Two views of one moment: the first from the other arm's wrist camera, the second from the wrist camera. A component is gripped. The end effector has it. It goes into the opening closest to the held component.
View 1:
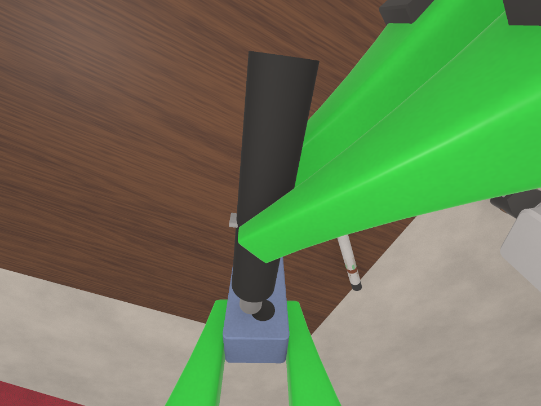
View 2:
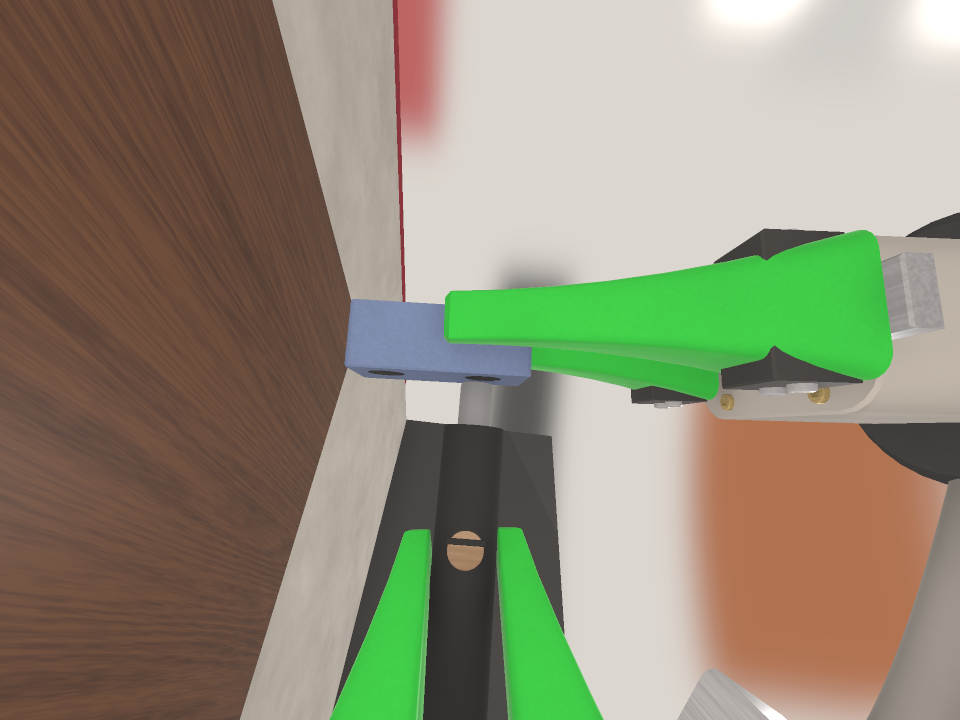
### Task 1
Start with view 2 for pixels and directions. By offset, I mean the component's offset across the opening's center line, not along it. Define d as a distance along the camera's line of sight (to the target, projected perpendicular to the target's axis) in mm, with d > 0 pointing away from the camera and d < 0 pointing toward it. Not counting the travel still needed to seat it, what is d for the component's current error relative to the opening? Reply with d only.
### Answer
4.6
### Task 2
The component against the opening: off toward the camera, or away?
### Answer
away
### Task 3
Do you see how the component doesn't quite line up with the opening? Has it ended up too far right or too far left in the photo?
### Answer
It's ended up too far left.
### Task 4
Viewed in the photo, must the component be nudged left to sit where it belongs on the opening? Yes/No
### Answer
No
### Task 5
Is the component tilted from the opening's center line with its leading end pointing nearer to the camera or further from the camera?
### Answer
Further
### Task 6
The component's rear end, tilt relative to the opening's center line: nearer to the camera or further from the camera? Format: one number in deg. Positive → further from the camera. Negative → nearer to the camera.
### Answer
-5
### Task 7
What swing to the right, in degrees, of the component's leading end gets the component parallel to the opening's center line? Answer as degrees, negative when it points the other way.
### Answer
-1
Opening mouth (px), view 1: [262, 309]
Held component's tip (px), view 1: [250, 304]
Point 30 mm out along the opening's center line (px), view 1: [265, 249]
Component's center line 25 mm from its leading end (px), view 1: [257, 255]
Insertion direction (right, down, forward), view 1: [-0.03, 0.85, 0.52]
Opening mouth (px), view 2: [482, 378]
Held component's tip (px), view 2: [477, 384]
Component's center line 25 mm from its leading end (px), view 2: [469, 483]
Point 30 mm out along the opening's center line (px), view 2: [476, 502]
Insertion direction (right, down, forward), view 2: [0.05, -0.98, 0.17]
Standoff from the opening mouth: 1.1 mm
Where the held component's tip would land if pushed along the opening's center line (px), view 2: [477, 380]
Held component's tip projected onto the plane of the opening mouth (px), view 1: [250, 306]
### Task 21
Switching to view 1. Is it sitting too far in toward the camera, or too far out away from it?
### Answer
Too far out away from it
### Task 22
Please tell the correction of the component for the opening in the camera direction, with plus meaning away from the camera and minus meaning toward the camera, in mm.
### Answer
-1.3 mm
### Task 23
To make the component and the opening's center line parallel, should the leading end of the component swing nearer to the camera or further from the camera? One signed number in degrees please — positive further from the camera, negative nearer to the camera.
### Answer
1
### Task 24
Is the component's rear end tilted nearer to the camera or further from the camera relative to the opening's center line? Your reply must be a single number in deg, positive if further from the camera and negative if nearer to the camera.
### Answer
1
